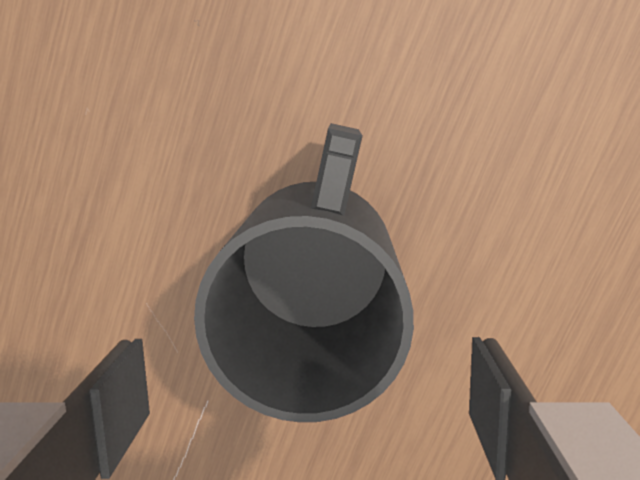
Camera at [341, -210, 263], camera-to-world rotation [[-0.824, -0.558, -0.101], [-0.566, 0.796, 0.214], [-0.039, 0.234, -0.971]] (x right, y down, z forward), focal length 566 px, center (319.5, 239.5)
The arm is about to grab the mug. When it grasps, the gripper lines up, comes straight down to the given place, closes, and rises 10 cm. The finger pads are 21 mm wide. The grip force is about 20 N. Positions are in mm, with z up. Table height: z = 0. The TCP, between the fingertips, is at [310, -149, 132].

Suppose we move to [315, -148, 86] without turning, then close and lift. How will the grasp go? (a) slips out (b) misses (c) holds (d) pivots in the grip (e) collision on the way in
b

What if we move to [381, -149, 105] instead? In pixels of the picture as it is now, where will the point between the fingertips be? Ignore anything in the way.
[105, 198]

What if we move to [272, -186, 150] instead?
[540, 381]

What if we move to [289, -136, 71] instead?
[342, 355]
